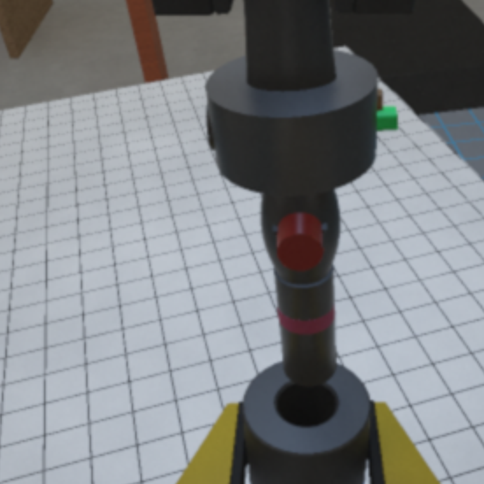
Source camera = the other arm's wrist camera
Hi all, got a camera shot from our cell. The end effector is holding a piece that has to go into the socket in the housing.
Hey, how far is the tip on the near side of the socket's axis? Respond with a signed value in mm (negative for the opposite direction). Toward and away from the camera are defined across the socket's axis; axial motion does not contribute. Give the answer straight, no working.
-2.2

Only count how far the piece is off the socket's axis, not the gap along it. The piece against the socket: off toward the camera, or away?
away

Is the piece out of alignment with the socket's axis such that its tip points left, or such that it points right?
Right

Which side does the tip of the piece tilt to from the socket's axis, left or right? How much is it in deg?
2° right

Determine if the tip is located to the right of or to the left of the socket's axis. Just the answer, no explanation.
Right

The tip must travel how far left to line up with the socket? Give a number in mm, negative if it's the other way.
0.7
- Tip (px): [310, 367]
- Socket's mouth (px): [306, 401]
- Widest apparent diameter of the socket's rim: 59 px
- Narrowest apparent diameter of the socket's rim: 45 px
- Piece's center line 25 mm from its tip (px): [303, 260]
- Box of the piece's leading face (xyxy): [285, 349, 335, 386]
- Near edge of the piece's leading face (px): [310, 386]
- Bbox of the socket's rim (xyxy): [276, 379, 336, 425]
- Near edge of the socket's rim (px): [306, 425]
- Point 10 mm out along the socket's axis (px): [306, 364]
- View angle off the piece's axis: 44°
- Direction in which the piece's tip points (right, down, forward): [0.05, 0.77, 0.64]
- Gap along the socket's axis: 7.1 mm
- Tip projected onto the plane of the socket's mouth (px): [310, 393]
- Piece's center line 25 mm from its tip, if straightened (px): [309, 260]
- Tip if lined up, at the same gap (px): [306, 376]
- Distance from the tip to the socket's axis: 2.3 mm
